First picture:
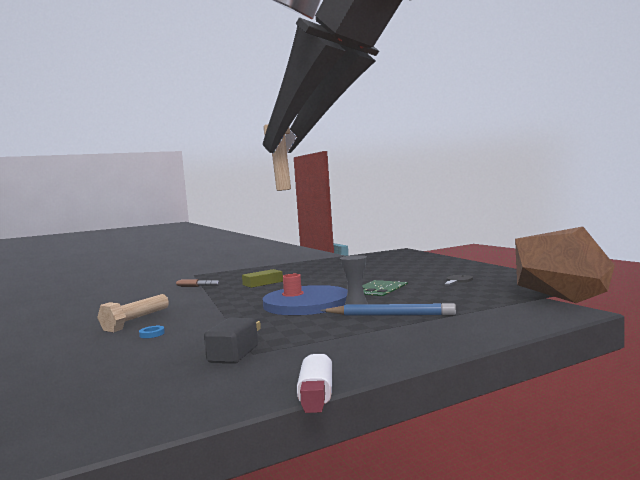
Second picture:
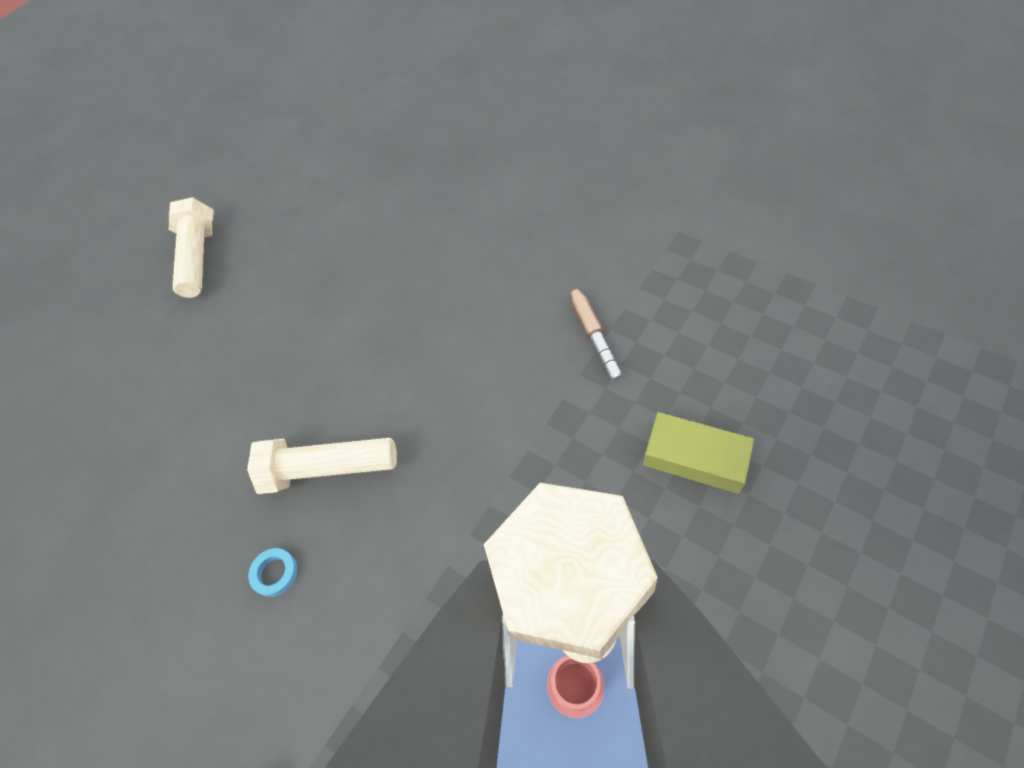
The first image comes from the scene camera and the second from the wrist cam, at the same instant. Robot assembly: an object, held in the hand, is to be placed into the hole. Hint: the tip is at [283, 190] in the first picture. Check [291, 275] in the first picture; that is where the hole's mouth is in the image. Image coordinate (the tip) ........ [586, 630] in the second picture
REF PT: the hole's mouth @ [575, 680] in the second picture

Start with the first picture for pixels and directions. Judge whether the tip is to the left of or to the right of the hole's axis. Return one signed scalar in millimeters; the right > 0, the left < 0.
-1

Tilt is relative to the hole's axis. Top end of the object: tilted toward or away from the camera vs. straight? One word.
toward

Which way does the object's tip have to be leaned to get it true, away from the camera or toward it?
Toward

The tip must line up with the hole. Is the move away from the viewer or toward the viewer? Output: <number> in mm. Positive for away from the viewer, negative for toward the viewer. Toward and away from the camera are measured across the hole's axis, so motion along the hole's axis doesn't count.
-4

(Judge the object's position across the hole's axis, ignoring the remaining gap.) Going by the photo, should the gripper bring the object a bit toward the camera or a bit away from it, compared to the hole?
A bit toward the camera, 4 mm.
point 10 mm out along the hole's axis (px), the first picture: [290, 265]
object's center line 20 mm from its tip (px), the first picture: [281, 170]
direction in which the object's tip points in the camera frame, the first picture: [0.11, 0.98, 0.17]
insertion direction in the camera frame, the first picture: [0.07, 0.99, 0.12]
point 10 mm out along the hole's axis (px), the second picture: [576, 677]
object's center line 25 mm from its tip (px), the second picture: [581, 610]
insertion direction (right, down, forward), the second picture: [0.08, 0.51, 0.85]
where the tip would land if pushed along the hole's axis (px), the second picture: [581, 671]
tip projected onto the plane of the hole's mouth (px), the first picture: [290, 274]
